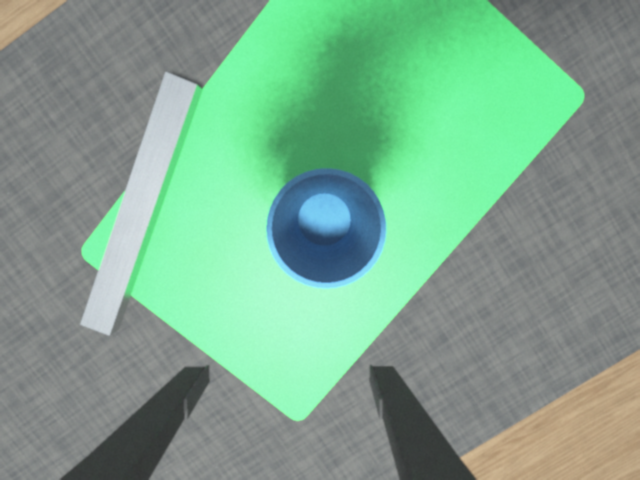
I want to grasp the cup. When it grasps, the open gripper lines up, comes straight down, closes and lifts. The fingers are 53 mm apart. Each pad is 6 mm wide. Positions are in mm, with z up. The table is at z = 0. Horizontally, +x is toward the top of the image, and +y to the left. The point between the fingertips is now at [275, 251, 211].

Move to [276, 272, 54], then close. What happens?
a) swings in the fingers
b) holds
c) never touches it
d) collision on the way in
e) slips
d

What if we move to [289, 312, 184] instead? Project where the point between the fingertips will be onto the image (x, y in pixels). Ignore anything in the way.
[141, 308]

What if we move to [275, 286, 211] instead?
[183, 373]

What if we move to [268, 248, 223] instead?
[294, 413]

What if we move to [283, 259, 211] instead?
[262, 348]

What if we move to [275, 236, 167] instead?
[329, 326]

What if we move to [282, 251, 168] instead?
[296, 313]

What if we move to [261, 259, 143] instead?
[283, 336]

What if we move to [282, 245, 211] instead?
[305, 351]
